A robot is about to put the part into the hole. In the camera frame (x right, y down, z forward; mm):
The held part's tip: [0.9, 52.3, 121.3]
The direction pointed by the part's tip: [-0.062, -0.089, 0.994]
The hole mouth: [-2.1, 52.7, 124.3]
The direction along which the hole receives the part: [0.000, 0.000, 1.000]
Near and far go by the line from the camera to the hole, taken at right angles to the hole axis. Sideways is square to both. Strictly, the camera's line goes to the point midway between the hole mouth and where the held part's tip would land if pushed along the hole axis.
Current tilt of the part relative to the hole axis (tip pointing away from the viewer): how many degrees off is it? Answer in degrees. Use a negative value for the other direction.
-5

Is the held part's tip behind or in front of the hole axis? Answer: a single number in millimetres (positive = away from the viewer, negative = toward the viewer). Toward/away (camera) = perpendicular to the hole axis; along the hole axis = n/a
-0.4

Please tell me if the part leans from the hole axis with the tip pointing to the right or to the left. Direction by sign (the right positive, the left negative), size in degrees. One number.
-4

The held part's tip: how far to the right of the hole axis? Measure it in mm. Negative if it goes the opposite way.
3.0
